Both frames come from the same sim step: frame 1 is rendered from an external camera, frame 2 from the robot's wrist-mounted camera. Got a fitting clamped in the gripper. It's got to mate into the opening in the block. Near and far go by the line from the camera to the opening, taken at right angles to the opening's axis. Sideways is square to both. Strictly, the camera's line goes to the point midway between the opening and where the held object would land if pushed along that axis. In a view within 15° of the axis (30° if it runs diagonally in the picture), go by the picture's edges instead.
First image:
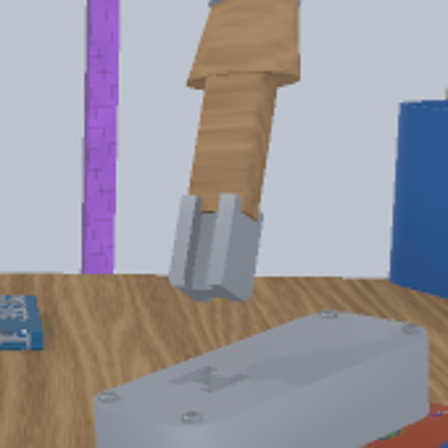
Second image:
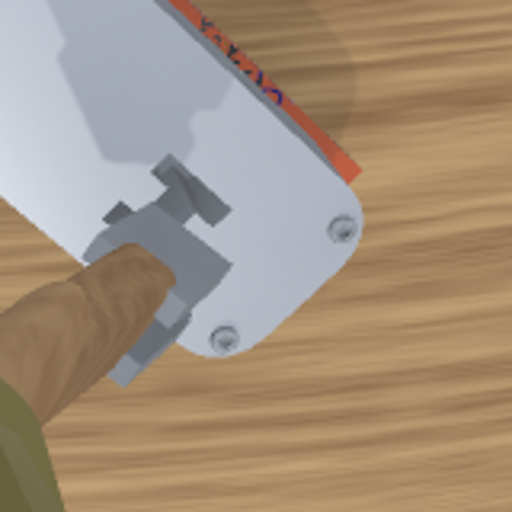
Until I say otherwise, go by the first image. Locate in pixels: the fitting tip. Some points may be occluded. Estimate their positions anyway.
[209, 293]

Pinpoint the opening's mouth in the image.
[209, 379]

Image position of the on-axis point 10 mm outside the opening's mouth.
[206, 337]

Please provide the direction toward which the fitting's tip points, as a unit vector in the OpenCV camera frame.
[-0.17, 0.97, -0.19]

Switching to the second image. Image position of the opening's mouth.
[167, 214]

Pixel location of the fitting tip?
[167, 269]

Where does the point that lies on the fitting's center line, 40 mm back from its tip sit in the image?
[50, 355]

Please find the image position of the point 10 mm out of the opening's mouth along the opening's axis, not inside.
[180, 244]

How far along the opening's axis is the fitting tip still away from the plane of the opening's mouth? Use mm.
19.4 mm

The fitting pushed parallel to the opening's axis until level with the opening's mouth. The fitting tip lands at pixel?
[143, 209]

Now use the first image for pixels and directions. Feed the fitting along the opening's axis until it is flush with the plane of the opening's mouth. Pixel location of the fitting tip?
[213, 373]

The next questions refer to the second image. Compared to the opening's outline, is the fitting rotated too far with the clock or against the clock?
against

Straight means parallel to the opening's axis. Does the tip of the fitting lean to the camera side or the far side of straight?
It leans to the far side, by 25°.

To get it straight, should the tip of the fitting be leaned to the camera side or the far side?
Lean it 25° to the camera side.

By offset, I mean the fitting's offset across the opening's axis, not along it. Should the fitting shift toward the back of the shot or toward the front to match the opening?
Toward the back

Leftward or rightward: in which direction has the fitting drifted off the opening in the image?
Leftward
